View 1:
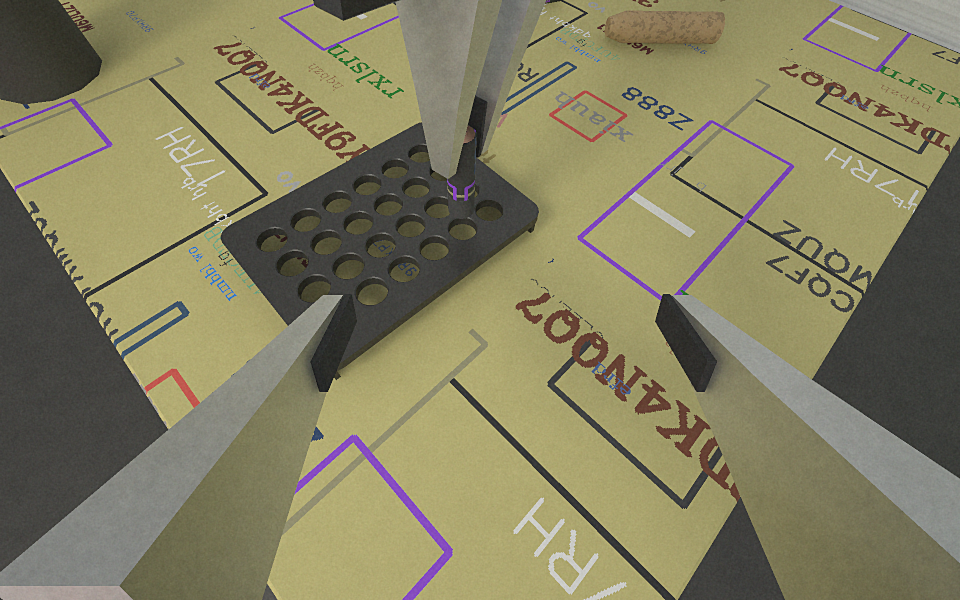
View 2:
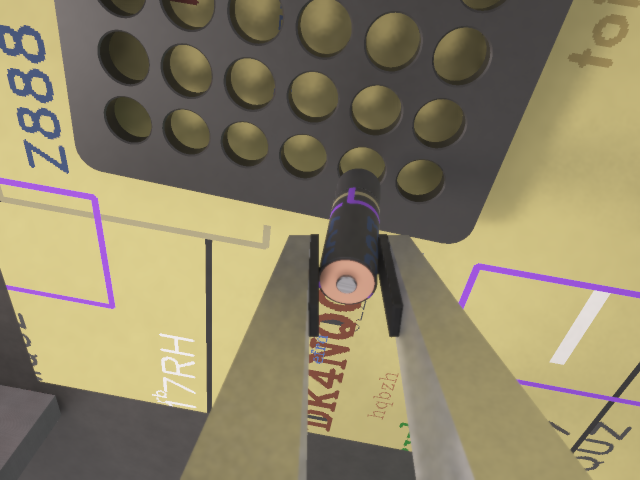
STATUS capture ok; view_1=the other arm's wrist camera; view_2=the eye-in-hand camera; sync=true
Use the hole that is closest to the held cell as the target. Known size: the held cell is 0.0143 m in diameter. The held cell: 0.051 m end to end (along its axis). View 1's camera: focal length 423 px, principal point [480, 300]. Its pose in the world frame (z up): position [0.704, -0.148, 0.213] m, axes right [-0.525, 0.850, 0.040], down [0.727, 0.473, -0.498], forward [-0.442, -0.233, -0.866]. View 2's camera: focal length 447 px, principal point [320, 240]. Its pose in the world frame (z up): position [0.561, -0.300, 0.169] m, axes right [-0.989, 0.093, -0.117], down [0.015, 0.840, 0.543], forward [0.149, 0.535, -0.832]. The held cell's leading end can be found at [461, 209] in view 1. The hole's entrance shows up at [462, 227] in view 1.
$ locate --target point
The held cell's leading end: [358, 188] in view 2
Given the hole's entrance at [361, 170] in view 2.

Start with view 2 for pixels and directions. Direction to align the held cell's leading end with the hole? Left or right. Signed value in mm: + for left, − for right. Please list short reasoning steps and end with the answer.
Tip at [358, 188], hole at [361, 170]
Gap along the axis ≈ 15.9 mm
Pushed straight in, it lands at [360, 168]
Its miss has a component of 1.5 px left
Scale that way ≈ 2.8 px/mm
Offset = 1.5 / 2.8 = 0.5 mm
Answer: -0.5
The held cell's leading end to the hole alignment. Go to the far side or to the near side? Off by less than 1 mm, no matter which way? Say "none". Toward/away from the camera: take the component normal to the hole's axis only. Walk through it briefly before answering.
View 2: tip at [358, 188], hole at [361, 170]
View 1: tip at [461, 209], hole at [462, 227]
Let g be the gap along the axis, d the offset away from view 2's camera, and s the offset to the right in view 2
s ≈ -0.5 mm
In view 2 it looks 5.9 mm out along the axis: 0.41 g + 0.91 d = 5.9
In view 1 it looks 10.1 mm out along the axis: 0.64 g - 0.5 d + 0.59 s = 10.1
Solving: g = 15.8 mm, d = -0.6 mm
Answer: none
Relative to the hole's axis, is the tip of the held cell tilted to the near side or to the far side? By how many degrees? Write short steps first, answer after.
If it were straight, the held cell would be seen about 26° from end-on
It's seen about 26° from end-on
Its rear end leans 26 - 26 = 0°
Answer: 0 degrees
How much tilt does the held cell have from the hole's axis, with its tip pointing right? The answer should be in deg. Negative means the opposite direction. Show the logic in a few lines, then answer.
Tip at [358, 188]
50 mm back along its center line: [346, 282]
If it were straight, that would be at [349, 282]
The difference has a component of 2.3 px left
At about 4.26 px/mm, that's 2.3 / 4.26 = 0.5 mm
Its rear end leans asin(0.5 / 50) = 1° that way, so its tip points right
Answer: 1
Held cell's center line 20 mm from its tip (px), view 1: [461, 182]
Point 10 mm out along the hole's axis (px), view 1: [462, 216]
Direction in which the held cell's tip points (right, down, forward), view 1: [-0.03, 0.49, 0.87]
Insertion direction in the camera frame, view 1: [-0.04, 0.50, 0.87]
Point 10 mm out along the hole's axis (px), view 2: [360, 182]
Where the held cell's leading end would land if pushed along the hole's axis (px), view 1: [461, 227]
